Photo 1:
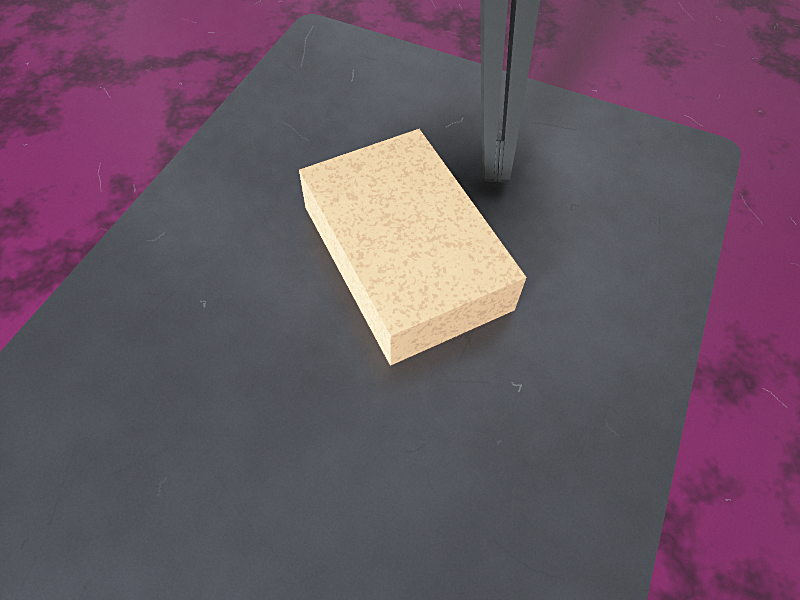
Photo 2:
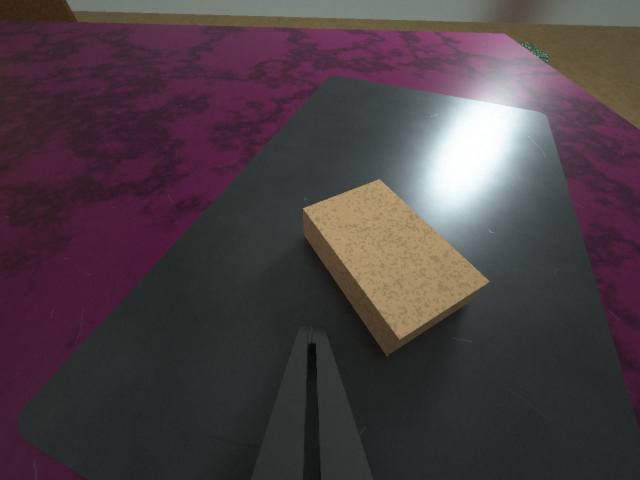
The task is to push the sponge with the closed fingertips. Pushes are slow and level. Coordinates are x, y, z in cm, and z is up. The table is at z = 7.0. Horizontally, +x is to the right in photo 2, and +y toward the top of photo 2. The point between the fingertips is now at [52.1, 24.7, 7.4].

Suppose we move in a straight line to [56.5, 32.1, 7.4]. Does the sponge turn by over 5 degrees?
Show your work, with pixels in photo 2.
The push goes from [311, 333] to [371, 236].
In photo 2, it goes mostly up.
The center of mass is at [382, 254]. Projected to the push's height, it's at [379, 262].
The push's line passes left of the center of mass.
Pushing up, left of the center of mass, turns it clockwise.
Answer: Yes.

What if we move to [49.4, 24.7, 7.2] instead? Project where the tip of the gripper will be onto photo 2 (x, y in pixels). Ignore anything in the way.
[265, 334]
